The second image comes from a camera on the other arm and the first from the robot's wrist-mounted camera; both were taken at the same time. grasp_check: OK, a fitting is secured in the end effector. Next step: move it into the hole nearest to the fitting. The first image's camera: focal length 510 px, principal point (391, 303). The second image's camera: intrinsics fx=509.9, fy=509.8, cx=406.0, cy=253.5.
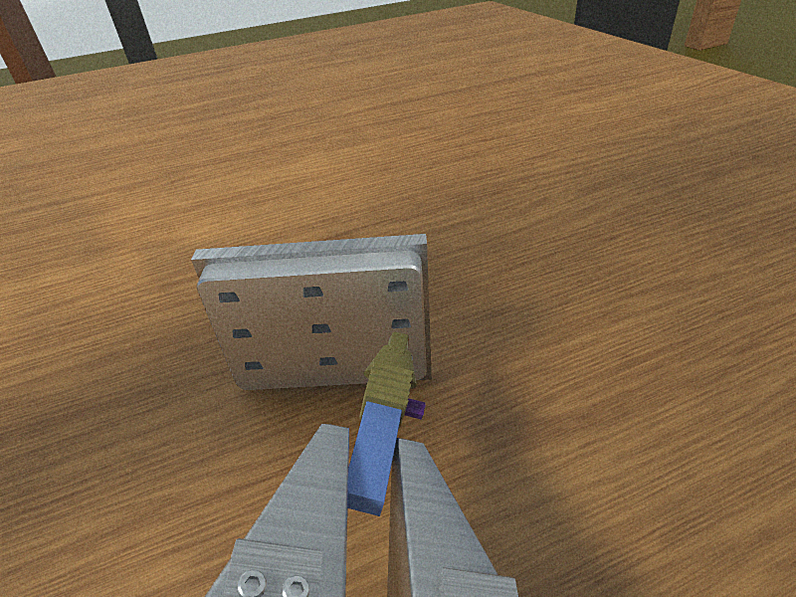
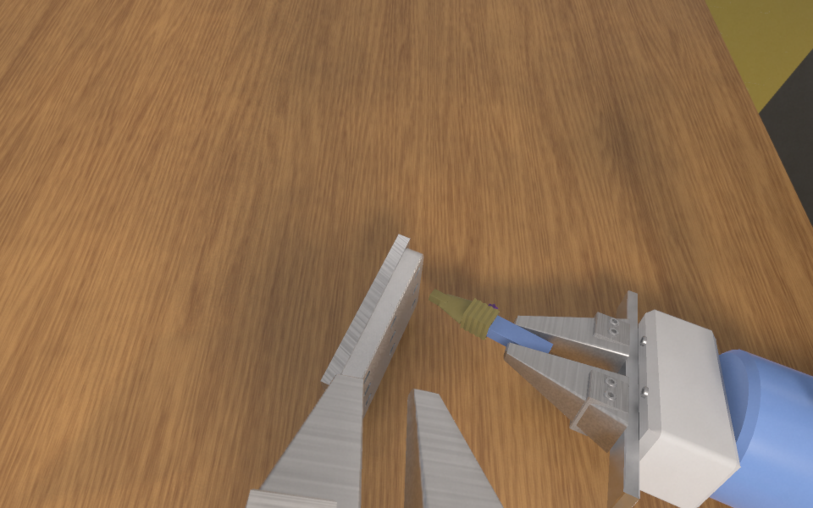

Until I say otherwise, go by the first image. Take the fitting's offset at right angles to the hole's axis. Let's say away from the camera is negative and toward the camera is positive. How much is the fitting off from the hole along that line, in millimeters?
+2.3 mm
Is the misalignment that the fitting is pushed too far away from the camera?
No
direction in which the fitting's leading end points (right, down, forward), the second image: [-0.84, -0.43, 0.33]
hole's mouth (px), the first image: (400, 323)
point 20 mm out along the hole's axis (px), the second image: (450, 302)
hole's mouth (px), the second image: (415, 288)
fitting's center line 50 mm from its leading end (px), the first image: (372, 454)
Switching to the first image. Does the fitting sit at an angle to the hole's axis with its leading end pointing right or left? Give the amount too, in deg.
right, 10 degrees
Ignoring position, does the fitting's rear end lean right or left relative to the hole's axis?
left
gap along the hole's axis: 0.0094 m
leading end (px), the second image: (431, 294)
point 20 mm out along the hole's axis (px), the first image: (402, 364)
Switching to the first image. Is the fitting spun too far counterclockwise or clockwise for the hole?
Clockwise
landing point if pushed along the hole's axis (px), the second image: (415, 287)
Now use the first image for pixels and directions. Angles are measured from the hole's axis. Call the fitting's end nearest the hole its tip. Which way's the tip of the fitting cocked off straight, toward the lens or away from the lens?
Away
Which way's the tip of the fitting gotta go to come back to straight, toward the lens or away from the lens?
Toward
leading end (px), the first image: (399, 337)
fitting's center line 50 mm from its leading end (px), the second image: (519, 339)
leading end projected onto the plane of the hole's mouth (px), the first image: (399, 319)
